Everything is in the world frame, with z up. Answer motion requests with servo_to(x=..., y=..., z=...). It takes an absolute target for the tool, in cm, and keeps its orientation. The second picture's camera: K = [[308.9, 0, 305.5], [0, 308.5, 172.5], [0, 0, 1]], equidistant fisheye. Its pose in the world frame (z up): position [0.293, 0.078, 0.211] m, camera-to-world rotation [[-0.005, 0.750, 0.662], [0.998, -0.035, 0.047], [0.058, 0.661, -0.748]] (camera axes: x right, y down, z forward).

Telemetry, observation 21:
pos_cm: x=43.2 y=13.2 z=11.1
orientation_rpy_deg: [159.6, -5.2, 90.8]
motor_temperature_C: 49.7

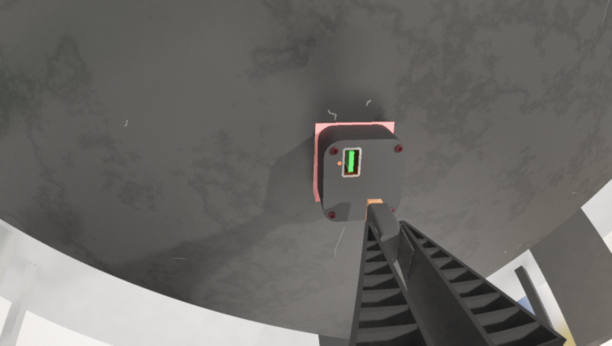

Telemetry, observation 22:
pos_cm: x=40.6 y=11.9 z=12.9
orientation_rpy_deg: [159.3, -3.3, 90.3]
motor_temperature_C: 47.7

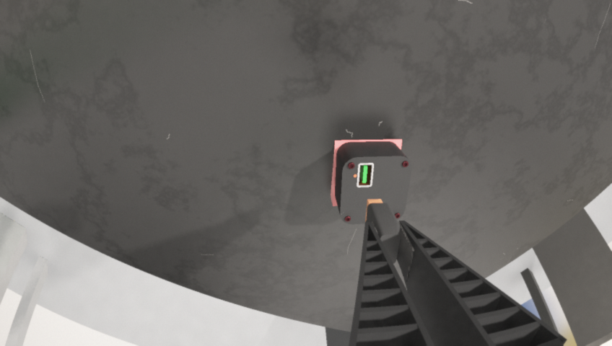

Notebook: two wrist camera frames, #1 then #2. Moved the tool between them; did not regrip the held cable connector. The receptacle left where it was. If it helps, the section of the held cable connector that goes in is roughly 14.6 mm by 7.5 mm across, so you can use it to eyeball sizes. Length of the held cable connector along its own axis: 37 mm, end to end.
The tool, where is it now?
x=40.6 y=11.9 z=12.9

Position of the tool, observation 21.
x=43.2 y=13.2 z=11.1
